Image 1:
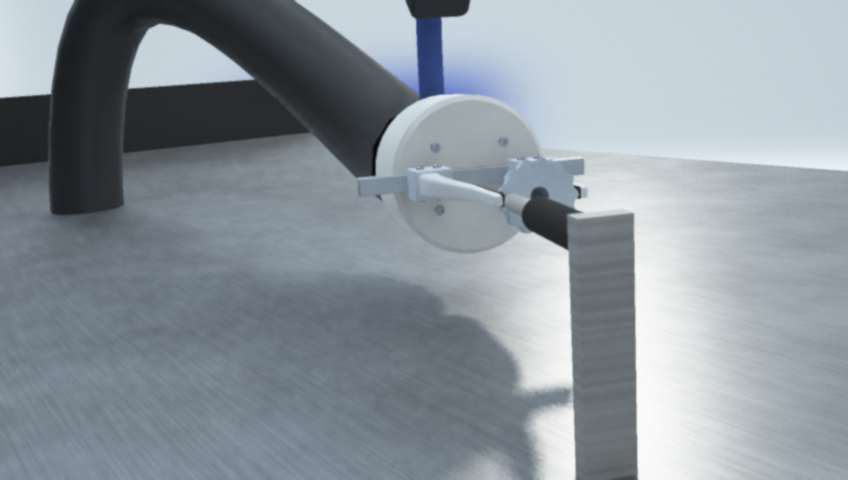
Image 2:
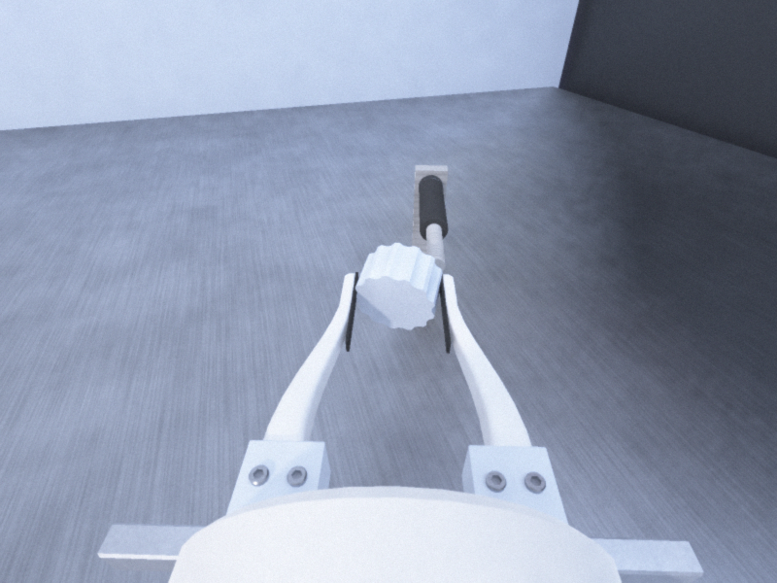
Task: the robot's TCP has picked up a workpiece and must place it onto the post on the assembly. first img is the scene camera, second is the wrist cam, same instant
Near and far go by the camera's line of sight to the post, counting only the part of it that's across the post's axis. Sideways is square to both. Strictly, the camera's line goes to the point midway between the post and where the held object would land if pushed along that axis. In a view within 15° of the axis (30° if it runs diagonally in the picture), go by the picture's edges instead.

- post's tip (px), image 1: [512, 202]
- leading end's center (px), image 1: [539, 195]
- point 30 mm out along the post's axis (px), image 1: [489, 191]
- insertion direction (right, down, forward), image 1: [0.22, 0.19, -0.96]
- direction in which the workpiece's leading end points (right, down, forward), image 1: [0.01, -0.01, -1.00]
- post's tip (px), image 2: [436, 266]
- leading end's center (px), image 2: [403, 272]
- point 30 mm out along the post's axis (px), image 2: [440, 318]
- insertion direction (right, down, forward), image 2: [0.05, -0.62, 0.79]
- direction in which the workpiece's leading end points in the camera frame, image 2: [0.25, -0.75, 0.62]
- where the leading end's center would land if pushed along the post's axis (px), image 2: [404, 264]
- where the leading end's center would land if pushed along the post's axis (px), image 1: [544, 197]
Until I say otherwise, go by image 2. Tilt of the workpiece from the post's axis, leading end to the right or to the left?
right
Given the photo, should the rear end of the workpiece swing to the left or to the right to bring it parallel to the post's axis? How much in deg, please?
12° right
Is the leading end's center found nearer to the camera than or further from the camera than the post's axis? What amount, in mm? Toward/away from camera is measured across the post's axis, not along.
1.3 mm nearer
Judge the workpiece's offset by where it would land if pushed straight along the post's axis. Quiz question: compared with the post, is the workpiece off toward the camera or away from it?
Toward it
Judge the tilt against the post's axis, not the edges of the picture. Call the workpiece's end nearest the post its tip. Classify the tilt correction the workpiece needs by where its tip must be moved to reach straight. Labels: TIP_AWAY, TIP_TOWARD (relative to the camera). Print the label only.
TIP_AWAY
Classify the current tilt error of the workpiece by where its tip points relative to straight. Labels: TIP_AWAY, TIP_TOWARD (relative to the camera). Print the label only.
TIP_TOWARD
